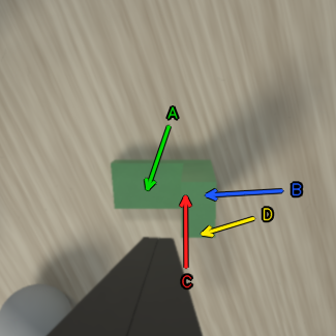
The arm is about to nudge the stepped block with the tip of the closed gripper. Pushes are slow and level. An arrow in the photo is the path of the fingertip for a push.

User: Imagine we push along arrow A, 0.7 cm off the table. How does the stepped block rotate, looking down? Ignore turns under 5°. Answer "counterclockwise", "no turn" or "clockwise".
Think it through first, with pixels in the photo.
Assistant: The push goes from (168, 126) to (147, 188).
In the photo, it goes mostly down.
The center of mass is at (180, 190). Projected to the push's height, it's at (181, 184).
The push's line passes left of the center of mass.
Pushing down, left of the center of mass, turns it counterclockwise.
Answer: counterclockwise
